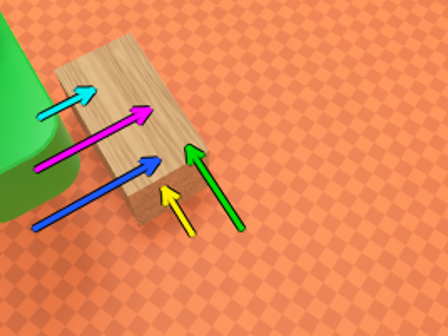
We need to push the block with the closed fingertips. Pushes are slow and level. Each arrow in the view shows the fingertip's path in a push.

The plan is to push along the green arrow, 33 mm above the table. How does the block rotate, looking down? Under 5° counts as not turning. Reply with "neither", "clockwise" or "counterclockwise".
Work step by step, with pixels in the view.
The push goes from (241, 228) to (188, 147).
In the view, it goes mostly up.
The center of mass is at (135, 131).
The push's line passes right of the center of mass.
Pushing up, right of the center of mass, turns it counterclockwise.
Answer: counterclockwise
